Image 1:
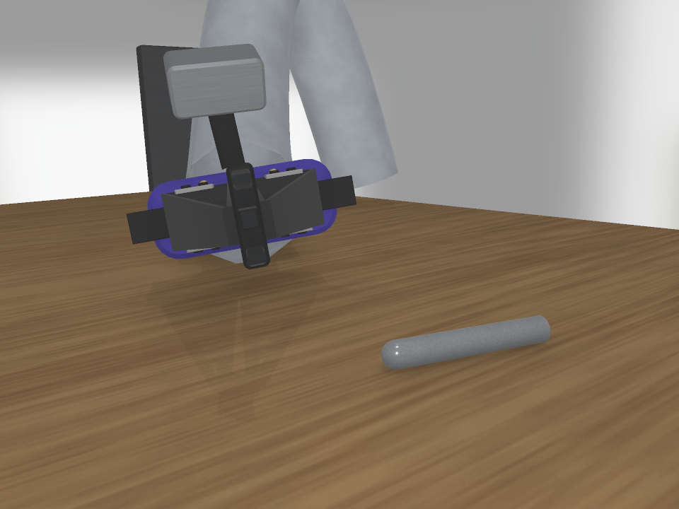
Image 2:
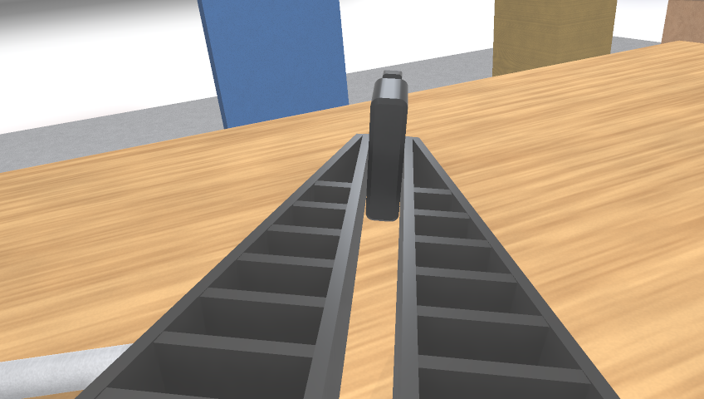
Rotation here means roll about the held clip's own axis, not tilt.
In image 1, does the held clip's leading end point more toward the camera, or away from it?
toward
